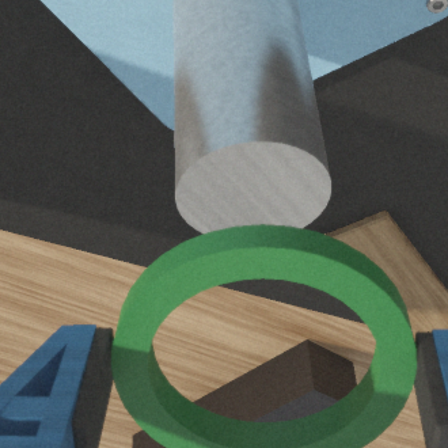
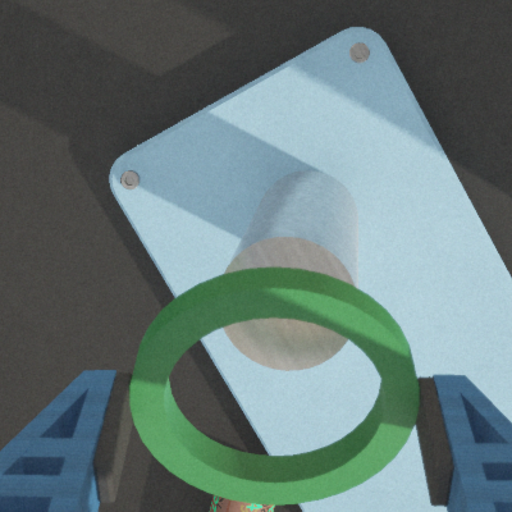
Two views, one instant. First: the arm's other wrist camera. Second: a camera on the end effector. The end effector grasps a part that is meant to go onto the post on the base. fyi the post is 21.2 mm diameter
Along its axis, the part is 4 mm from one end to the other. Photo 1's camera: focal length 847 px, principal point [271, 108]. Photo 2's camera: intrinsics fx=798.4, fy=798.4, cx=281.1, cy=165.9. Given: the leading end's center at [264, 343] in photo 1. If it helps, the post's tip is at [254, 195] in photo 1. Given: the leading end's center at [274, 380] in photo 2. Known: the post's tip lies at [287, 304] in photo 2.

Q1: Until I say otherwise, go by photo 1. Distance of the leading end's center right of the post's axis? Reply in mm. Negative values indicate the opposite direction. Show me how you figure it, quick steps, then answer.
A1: Leading end at [264, 343], post at [254, 195]
Gap along the axis ≈ 22.9 mm
Pushed straight on, it lands at [250, 190]
Its miss has a component of 3.6 px left
Scale that way ≈ 7.4 px/mm
Offset = 3.6 / 7.4 = 0.5 mm
Answer: -0.5
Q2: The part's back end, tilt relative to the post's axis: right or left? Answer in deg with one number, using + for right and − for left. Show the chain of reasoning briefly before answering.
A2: Leading end at [264, 343]
10 mm back along its center line: [263, 410]
If it were straight, that would be at [272, 426]
The difference has a component of 7.1 px left
At about 9.42 px/mm, that's 7.1 / 9.42 = 0.8 mm
Its back end leans asin(0.8 / 10) = 5° that way, so its leading end points right
Answer: -5
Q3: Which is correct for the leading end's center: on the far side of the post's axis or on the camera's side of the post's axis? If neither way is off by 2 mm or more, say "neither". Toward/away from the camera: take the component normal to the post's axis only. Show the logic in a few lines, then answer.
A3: Photo 1: leading end at [264, 343], post at [254, 195]
Photo 2: leading end at [274, 380], post at [287, 304]
Let g be the gap along the axis, d the offset away from photo 1's camera, and s the offset to the right in photo 1
s ≈ -0.5 mm
In photo 1 it looks 17.0 mm out along the axis: 0.77 g + 0.64 d = 17.0
In photo 2 it looks 9.1 mm out along the axis: 0.37 g - 0.9 d + 0.25 s = 9.1
Solving: g = 22.8 mm, d = -0.9 mm
Answer: neither
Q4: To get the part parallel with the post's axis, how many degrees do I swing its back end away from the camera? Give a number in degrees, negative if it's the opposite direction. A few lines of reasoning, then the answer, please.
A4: If it were straight, the part would be seen about 60° from end-on
It's seen about 43° from end-on
Its back end leans 60 - 43 = 17° towards the camera, so its leading end points away from the camera
Answer: 17
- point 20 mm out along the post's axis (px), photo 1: [266, 325]
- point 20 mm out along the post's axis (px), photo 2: [273, 362]
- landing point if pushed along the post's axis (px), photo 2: [290, 311]
